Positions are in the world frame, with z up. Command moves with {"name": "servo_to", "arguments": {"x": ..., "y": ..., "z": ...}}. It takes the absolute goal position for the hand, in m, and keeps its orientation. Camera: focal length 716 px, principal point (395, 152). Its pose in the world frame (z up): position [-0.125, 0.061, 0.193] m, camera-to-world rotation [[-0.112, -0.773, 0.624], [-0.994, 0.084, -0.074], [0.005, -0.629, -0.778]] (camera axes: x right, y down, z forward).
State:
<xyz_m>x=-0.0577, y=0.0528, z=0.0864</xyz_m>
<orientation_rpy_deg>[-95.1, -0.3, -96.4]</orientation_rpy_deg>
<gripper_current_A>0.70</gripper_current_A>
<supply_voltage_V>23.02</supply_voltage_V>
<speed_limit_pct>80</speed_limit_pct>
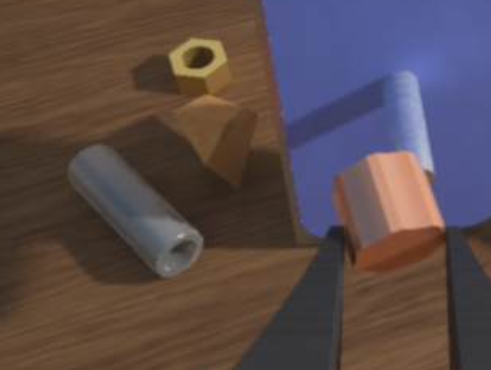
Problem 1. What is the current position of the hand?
x=-0.0577, y=0.0528, z=0.0864

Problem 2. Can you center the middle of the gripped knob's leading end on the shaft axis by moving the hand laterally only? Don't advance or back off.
{"name": "servo_to", "arguments": {"x": -0.0577, "y": 0.0437, "z": 0.0685}}
